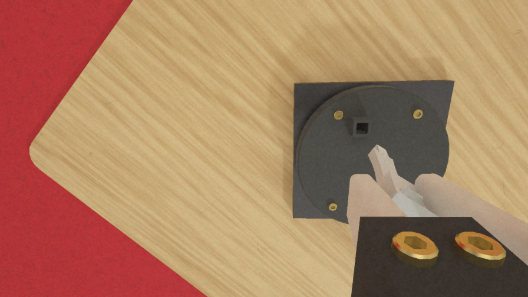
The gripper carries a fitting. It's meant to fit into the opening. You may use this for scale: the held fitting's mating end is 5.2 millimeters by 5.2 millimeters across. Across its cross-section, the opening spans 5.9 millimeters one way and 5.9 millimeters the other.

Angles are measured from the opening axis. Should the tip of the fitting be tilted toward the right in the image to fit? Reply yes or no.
no
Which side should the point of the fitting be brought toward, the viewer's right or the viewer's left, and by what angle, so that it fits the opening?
The viewer's left, 13°
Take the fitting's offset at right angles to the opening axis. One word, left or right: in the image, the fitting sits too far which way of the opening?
right
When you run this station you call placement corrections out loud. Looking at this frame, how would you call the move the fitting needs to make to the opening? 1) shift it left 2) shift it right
1
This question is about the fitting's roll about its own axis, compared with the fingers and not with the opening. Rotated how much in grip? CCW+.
-30°
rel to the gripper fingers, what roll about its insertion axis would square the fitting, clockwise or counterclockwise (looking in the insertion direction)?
counterclockwise
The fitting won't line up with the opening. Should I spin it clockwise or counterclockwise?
Spin it 30° counterclockwise.
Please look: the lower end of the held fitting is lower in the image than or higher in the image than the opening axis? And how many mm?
lower, 8.5 mm
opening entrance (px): (362, 128)
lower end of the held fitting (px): (377, 151)
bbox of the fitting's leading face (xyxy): [370, 144, 385, 158]
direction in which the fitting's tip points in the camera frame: [0.26, -0.31, 0.92]
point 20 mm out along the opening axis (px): (375, 139)
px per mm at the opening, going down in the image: 1.9
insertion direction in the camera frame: [0.05, -0.32, 0.95]
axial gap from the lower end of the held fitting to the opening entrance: 11.7 mm
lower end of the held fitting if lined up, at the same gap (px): (369, 134)
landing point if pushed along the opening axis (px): (370, 144)
